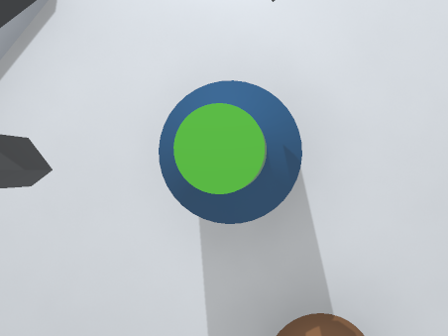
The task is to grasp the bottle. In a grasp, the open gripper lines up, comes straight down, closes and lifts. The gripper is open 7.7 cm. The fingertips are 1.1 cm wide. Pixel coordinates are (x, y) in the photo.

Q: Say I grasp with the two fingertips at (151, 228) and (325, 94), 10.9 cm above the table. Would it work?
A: Yes.
